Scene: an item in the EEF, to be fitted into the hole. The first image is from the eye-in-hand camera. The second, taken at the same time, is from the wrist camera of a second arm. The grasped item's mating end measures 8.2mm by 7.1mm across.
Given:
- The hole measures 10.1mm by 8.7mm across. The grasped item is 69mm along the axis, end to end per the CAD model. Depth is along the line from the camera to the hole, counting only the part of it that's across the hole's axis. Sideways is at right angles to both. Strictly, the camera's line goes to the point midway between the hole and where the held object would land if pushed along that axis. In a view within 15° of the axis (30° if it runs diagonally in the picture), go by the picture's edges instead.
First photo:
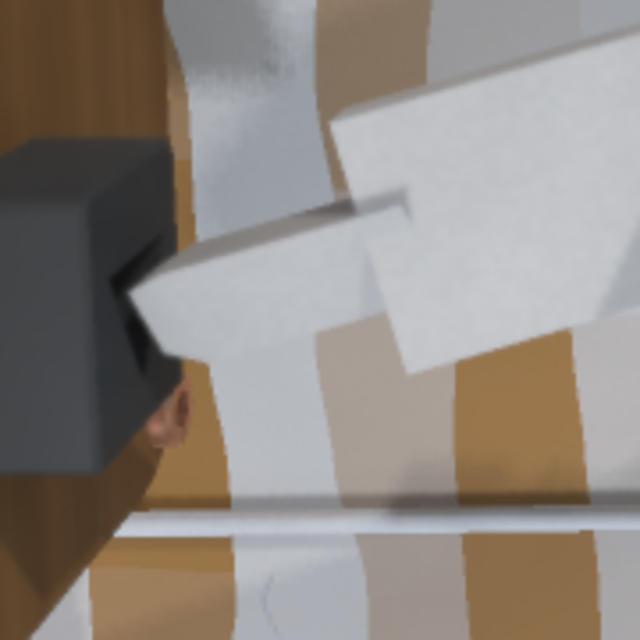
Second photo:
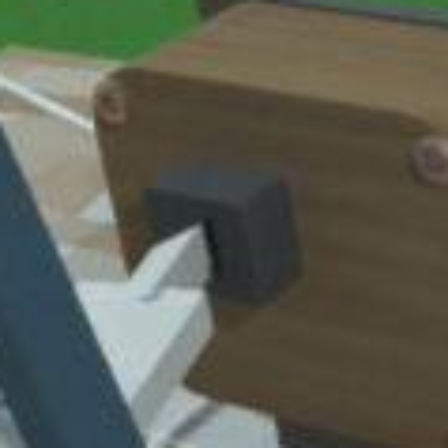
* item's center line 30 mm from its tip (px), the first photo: [606, 171]
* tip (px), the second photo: [193, 240]
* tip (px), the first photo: [148, 305]

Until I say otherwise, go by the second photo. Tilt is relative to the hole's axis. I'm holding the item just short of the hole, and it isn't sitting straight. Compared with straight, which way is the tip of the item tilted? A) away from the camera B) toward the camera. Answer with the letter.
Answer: A

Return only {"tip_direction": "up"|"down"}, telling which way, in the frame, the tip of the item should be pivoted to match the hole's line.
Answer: {"tip_direction": "down"}

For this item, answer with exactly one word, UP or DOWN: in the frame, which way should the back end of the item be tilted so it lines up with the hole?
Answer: UP
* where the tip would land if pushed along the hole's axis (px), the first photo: [130, 305]
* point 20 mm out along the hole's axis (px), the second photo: [98, 318]
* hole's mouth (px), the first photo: [139, 297]
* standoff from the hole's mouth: 1.2 mm
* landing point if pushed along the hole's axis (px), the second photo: [199, 236]
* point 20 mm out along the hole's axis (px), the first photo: [451, 297]
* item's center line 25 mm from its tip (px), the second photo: [112, 354]

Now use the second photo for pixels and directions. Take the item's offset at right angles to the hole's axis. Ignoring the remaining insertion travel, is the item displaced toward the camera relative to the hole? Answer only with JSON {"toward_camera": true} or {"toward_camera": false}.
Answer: {"toward_camera": true}
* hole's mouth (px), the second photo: [201, 247]

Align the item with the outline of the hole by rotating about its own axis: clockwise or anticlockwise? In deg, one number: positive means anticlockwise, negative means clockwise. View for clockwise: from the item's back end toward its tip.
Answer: 3
